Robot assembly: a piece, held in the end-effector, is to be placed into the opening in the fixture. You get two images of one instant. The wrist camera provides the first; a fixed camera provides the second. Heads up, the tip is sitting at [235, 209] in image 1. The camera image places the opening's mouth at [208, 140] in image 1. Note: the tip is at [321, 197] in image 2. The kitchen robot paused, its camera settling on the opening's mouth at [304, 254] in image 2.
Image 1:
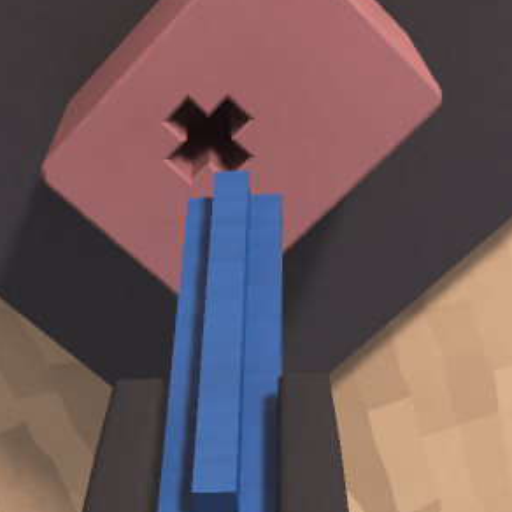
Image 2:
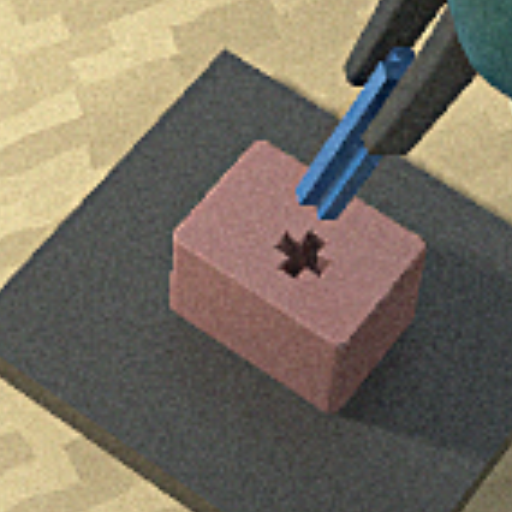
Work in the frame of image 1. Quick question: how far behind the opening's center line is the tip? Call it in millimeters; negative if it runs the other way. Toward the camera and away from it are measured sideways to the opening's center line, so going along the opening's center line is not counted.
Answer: 4.1

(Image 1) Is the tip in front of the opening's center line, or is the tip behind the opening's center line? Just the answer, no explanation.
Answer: Behind

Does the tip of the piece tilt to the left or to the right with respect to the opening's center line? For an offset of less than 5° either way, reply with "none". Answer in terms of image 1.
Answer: none

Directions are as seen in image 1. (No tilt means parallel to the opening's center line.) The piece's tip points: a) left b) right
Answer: b

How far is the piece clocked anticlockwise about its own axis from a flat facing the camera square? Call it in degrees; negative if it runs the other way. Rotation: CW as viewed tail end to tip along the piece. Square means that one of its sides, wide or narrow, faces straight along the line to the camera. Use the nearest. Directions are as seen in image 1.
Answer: 7

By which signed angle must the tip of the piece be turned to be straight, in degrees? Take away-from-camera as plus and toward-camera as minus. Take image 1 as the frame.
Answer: +17°

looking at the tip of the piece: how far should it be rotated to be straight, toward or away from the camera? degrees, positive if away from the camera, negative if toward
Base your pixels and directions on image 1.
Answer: +17°

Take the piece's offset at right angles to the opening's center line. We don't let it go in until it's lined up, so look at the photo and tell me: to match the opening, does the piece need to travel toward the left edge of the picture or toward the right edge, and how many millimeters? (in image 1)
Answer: Toward the left edge, 4.3 mm

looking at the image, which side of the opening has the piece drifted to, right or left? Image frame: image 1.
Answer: right
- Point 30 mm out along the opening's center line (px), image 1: [206, 205]
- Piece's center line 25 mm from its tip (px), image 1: [229, 322]
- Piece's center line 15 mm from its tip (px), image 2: [342, 167]
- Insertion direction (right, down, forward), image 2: [-0.02, 0.57, 0.82]
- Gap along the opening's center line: 20.8 mm
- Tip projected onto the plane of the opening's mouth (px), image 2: [316, 239]
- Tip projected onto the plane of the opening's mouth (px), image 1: [234, 164]
